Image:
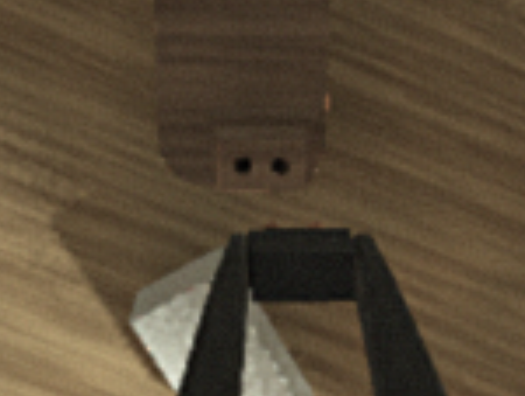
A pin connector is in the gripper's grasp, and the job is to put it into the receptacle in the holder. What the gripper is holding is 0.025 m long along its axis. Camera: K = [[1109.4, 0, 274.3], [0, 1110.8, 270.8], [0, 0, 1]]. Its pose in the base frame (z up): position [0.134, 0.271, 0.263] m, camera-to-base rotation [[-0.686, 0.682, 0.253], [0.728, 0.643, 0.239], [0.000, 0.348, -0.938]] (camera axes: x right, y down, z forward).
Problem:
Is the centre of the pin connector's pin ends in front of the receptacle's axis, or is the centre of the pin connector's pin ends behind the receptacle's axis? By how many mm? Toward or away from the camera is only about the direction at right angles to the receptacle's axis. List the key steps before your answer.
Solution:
Leading end at (294, 229), receptacle at (261, 166)
Gap along the axis ≈ 43.4 mm
Pushed straight in, it lands at (290, 167)
Its miss has a component of 1.3 px away from the viewer
Scale that way ≈ 4.42 px/mm
Offset = 1.3 / 4.42 = 0.3 mm
So: behind, 0.3 mm

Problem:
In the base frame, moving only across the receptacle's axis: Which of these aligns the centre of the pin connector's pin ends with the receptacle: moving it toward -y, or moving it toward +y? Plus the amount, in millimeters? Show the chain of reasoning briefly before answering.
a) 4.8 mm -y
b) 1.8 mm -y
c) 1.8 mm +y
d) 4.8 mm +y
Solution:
Move to the right ≈ -6.4 mm, along [-0.69, 0.72, 0.00]
Move away from the viewer ≈ -0.3 mm, along [0.72, 0.69, 0.00]
y: -6.4 × 0.72 + -0.3 × 0.69 = -4.8 mm
So: a

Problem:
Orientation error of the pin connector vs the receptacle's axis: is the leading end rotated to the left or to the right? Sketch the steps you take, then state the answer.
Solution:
Leading end at (294, 229)
20 mm back along its center line: (301, 266)
If it were straight, that would be at (295, 267)
The difference has a component of 5.6 px to the right
At about 6.02 px/mm, that's 5.6 / 6.02 = 0.9 mm
Its back end leans asin(0.9 / 20) = 3° that way, so its leading end points to the left
So: left

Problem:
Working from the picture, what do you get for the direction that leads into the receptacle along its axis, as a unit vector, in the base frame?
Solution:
[0.00, 0.00, -1.00]

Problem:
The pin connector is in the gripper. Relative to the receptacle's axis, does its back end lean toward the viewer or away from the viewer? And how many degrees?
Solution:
toward, 1 deg

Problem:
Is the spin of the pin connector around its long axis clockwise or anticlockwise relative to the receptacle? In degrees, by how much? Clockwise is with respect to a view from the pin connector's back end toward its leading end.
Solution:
0 deg

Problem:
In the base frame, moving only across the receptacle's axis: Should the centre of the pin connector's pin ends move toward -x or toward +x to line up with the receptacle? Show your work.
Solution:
Move to the right ≈ -6.4 mm, along [-0.69, 0.72, 0.00]
Move away from the viewer ≈ -0.3 mm, along [0.72, 0.69, 0.00]
x: -6.4 × -0.69 + -0.3 × 0.72 = 4.2 mm
So: +x

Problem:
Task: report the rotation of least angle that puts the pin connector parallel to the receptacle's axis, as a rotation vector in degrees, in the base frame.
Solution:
[1, 2, 0]

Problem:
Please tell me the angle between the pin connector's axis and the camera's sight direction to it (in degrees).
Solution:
18 deg

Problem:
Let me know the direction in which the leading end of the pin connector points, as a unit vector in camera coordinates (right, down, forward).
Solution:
[-0.05, -0.34, 0.94]

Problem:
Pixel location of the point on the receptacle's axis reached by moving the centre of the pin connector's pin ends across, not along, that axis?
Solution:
(259, 228)
